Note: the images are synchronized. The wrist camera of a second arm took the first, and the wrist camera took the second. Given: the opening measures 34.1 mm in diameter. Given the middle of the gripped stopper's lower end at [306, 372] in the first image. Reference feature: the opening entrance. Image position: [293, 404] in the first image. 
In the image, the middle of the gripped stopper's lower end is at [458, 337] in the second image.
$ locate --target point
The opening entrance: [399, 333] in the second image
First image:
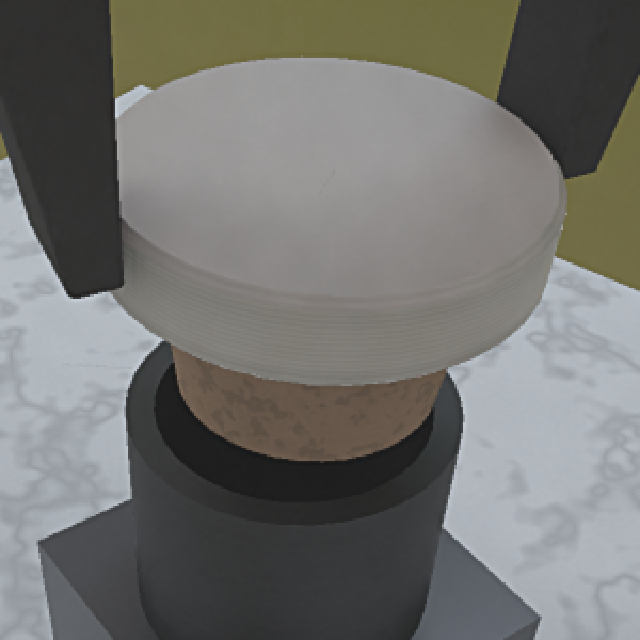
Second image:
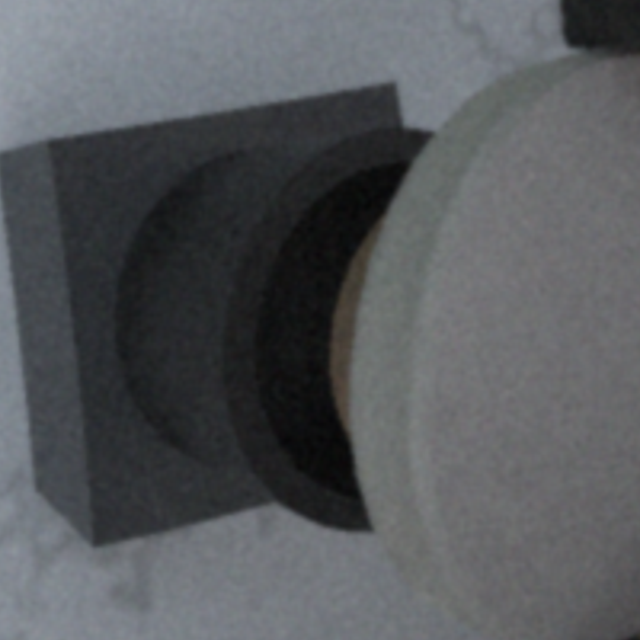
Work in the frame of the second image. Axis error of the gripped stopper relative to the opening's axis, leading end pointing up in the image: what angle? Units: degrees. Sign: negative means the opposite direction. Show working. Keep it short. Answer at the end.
Leading end at [458, 337]
20 mm back along its center line: [596, 352]
If it were straight, that would be at [595, 356]
The difference has a component of 5.0 px up in the image
At about 12.67 px/mm, that's 5.0 / 12.67 = 0.4 mm
Its rear end leans asin(0.4 / 20) = 1° that way, so its leading end points down in the image
Answer: -1
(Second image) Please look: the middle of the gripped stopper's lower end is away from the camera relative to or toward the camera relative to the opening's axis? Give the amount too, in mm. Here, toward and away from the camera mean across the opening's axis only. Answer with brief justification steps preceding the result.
The second image: leading end at [458, 337], opening at [399, 333]
The first image: leading end at [306, 372], opening at [293, 404]
Let g be the gap along the axis, d the offset away from the second image's camera, and s the offset downward in the second image
s ≈ -0.4 mm
In the second image it looks 6.1 mm out along the axis: 0.57 g + 0.82 d = 6.1
In the first image it looks 3.7 mm out along the axis: 0.77 g - 0.61 d - 0.21 s = 3.7
Solving: g = 6.8 mm, d = 2.7 mm
Answer: away, 2.7 mm
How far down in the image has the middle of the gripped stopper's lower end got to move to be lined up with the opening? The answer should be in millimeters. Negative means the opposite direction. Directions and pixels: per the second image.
0.4
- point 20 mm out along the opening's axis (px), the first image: [303, 261]
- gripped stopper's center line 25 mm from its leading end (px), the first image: [326, 172]
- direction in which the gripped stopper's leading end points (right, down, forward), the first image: [-0.02, 0.65, 0.76]
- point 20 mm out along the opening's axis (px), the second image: [522, 351]
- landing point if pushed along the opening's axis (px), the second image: [420, 331]
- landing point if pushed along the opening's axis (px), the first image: [303, 417]
